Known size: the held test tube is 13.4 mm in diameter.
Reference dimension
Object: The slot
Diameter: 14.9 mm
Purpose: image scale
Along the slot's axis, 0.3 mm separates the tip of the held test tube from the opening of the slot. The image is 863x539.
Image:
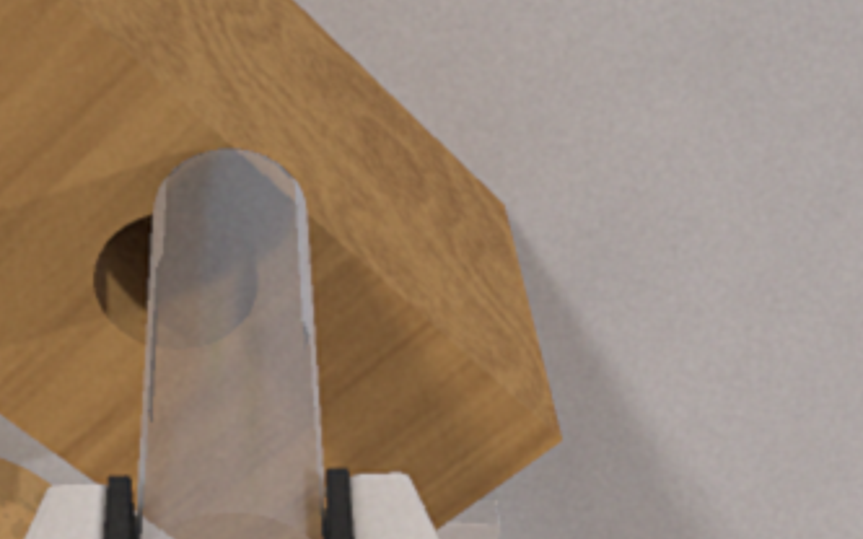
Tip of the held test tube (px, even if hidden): [230, 209]
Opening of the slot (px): [176, 282]
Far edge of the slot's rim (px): [176, 349]
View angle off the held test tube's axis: 32°
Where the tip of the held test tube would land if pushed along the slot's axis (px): [230, 208]

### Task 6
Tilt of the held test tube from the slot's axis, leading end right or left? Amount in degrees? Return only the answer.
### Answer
0°

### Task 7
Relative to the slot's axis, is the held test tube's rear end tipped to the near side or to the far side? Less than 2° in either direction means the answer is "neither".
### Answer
neither

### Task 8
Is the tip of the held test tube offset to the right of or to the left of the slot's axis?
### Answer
Right

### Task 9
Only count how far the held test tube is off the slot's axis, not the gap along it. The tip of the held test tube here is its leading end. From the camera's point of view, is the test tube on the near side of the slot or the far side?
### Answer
The near side.
